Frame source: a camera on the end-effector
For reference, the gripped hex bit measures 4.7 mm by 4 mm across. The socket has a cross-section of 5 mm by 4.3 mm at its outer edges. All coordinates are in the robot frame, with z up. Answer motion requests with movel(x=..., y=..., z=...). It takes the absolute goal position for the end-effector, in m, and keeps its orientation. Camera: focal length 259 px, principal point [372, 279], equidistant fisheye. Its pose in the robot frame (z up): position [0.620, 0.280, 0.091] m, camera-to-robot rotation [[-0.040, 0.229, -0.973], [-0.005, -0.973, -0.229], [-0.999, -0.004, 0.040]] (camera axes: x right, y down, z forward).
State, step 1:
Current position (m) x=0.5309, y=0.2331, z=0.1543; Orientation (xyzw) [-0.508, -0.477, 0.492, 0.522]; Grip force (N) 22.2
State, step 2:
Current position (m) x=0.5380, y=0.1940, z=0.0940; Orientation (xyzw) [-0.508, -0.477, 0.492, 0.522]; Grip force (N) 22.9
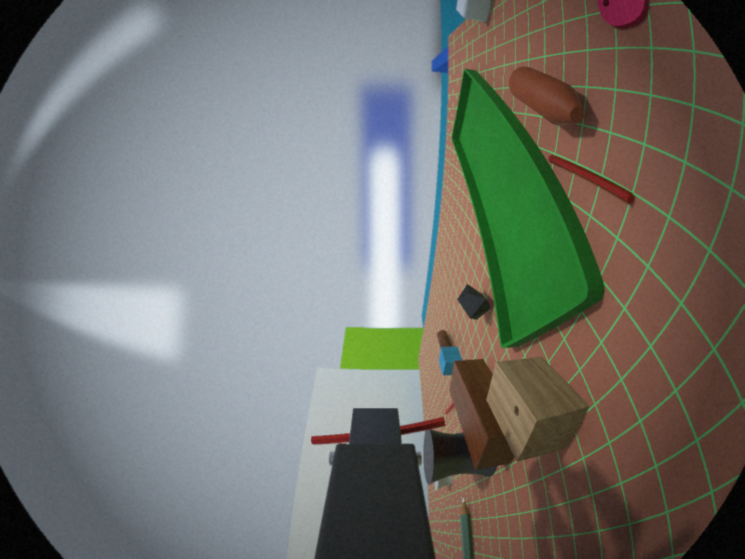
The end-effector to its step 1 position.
movel(x=0.5309, y=0.2331, z=0.1543)

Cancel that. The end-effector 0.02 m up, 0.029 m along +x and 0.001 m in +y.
movel(x=0.5670, y=0.1950, z=0.1140)

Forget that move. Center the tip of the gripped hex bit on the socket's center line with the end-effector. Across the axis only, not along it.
movel(x=0.5379, y=0.1946, z=0.0940)
